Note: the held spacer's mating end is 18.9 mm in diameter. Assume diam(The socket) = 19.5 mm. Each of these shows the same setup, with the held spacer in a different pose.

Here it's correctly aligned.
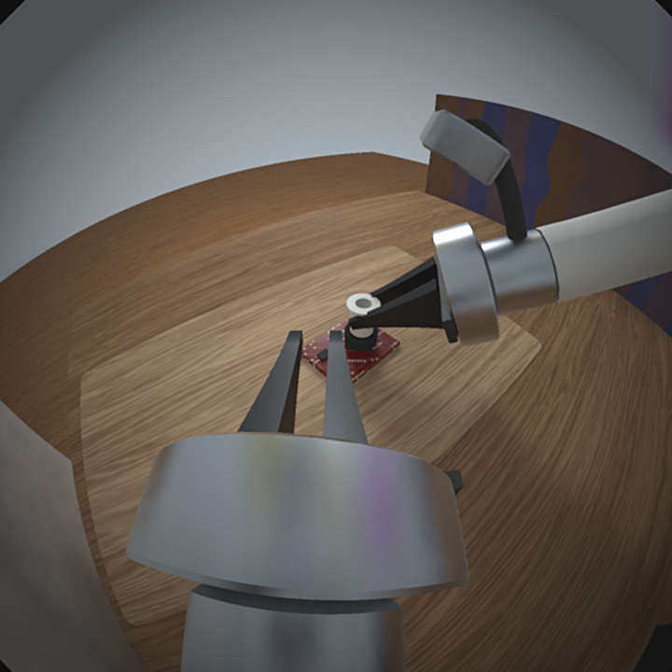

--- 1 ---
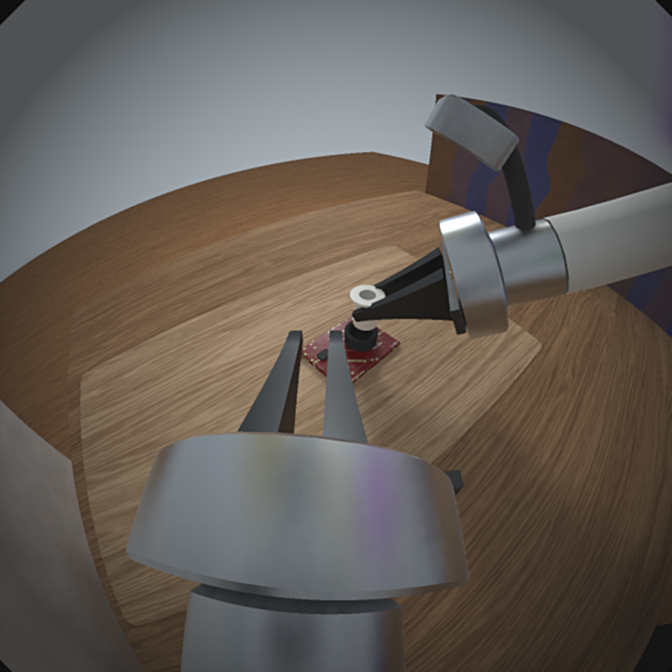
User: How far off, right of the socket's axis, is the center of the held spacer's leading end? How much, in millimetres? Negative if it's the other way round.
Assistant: +2
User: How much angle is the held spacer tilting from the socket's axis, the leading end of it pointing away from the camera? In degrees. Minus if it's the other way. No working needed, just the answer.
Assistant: 0
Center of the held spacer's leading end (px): (365, 322)

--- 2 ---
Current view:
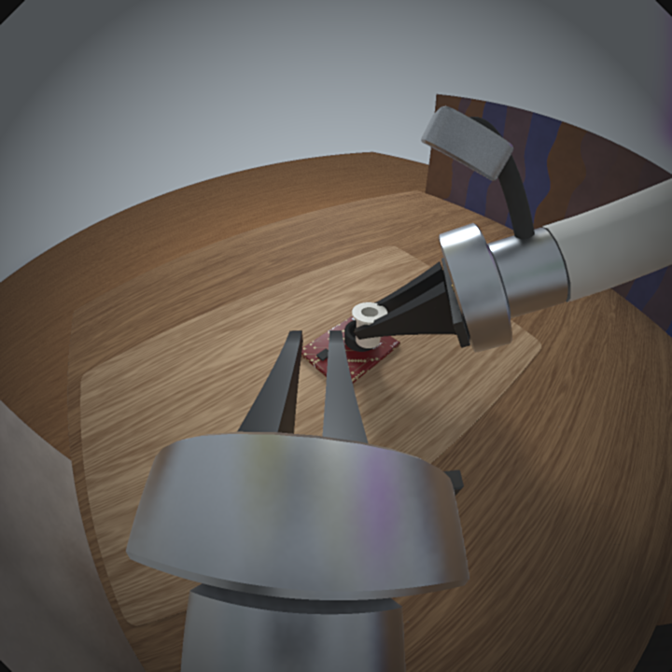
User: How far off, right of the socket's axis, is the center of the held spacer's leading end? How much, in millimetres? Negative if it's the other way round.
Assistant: +6
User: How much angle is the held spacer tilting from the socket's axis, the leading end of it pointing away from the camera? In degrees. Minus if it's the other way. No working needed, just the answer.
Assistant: -4
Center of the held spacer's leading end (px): (368, 340)

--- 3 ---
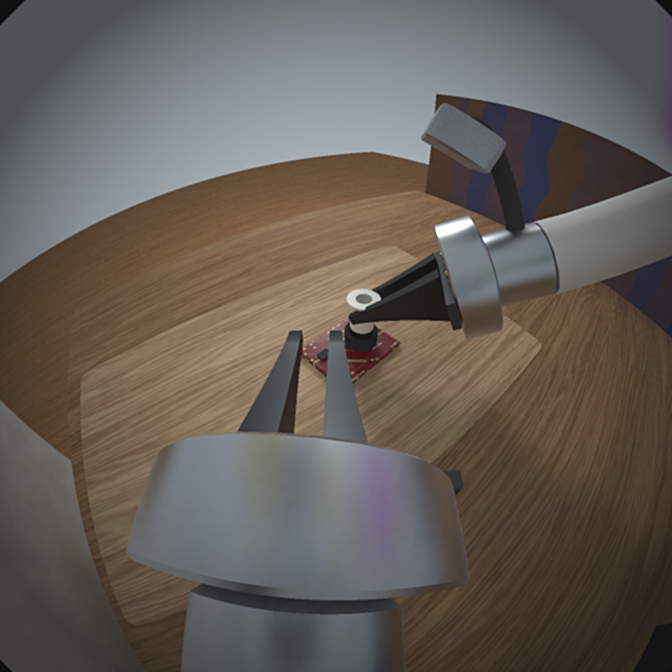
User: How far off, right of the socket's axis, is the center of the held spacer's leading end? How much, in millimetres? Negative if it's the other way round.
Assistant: 0
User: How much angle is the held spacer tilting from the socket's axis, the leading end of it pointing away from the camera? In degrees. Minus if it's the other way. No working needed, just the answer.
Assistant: 0
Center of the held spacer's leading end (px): (361, 325)

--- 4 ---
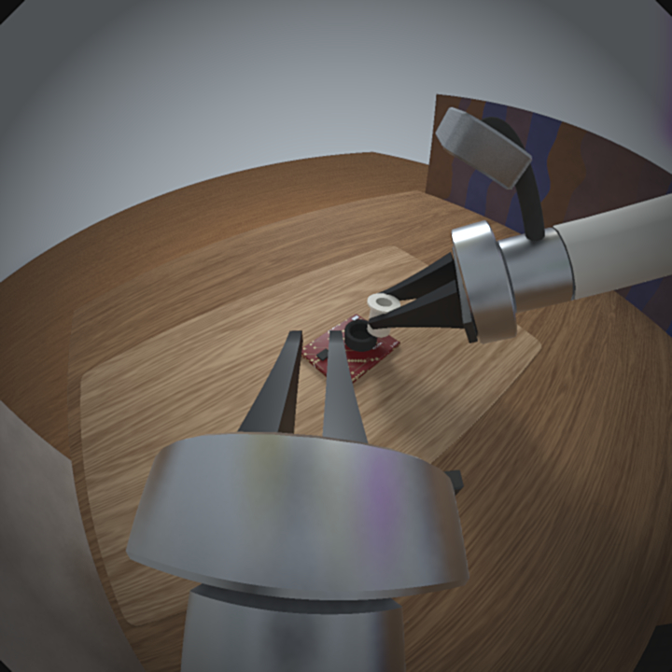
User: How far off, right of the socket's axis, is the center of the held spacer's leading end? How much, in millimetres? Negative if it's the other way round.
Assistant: +14
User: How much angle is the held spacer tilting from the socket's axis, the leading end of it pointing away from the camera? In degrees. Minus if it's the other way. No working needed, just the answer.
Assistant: -5
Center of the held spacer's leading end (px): (378, 329)

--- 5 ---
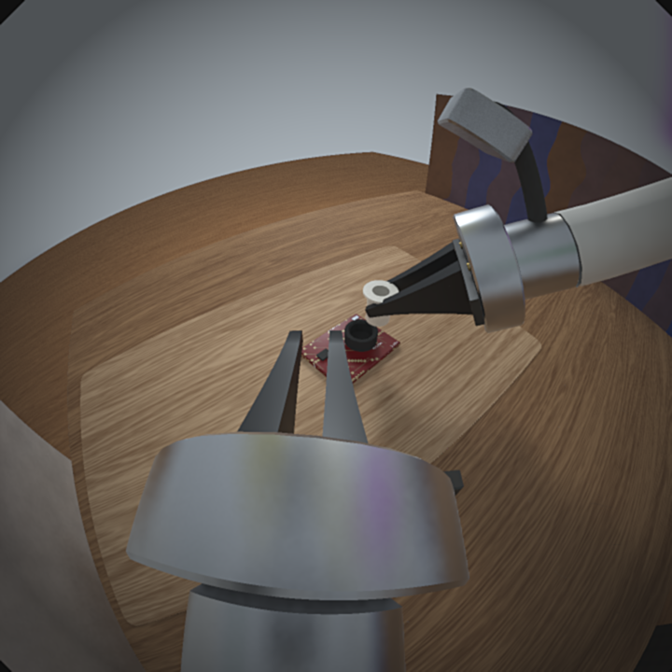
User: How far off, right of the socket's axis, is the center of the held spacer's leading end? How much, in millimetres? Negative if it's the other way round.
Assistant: +12
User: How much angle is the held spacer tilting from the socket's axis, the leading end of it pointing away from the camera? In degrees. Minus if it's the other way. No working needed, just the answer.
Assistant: +3
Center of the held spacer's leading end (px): (377, 317)

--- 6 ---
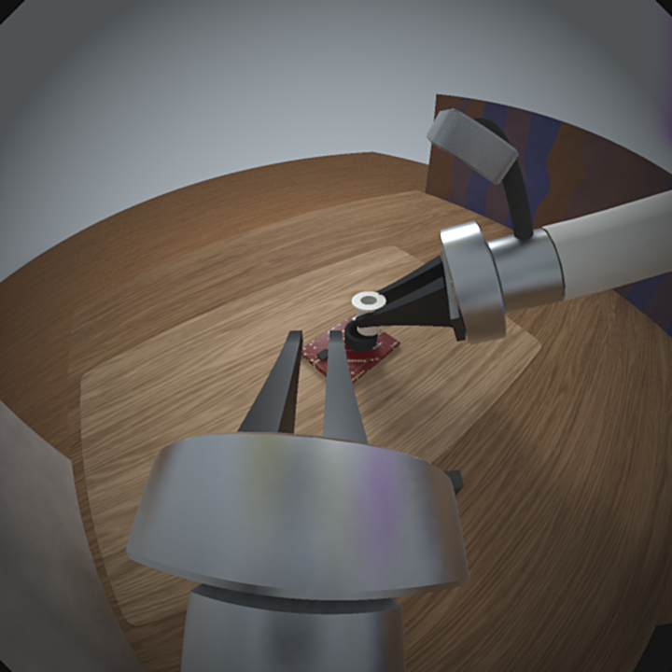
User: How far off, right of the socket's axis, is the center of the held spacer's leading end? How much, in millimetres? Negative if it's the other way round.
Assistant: +6
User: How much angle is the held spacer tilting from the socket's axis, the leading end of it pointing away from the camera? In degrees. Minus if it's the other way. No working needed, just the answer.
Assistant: -4
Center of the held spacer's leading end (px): (368, 328)
